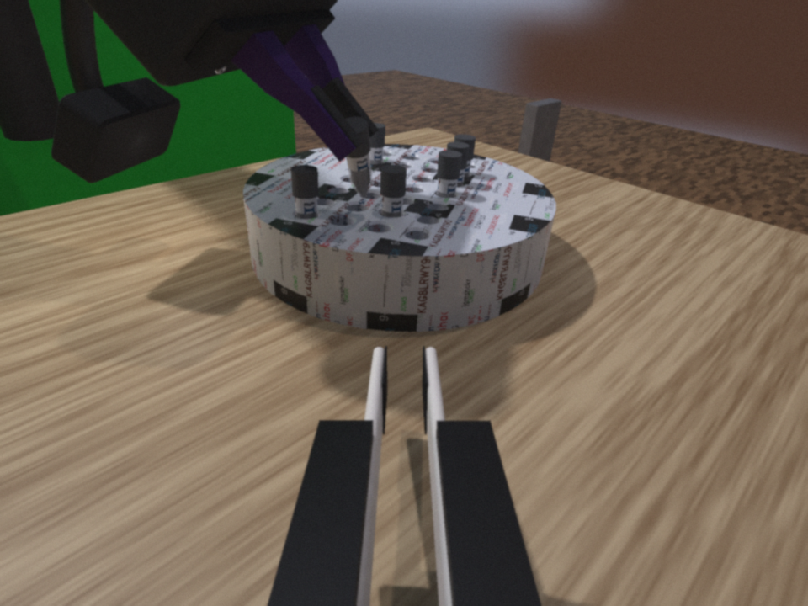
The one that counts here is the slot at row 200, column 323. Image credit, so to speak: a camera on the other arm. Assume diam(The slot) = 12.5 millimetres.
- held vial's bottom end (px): (363, 196)
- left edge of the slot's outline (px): (312, 200)
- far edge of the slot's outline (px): (323, 196)
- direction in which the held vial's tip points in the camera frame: [0.05, 0.61, 0.79]
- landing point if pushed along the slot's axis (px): (363, 214)
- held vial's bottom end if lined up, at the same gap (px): (322, 183)

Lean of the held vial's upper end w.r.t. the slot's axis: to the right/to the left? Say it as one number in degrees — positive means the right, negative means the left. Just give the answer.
-8

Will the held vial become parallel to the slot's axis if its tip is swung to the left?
yes

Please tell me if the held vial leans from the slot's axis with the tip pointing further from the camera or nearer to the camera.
further

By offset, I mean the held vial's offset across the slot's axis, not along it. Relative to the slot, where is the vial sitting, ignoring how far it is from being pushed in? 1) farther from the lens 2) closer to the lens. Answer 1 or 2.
2

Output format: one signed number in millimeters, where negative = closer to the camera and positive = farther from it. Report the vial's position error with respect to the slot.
-20
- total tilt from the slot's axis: 21°
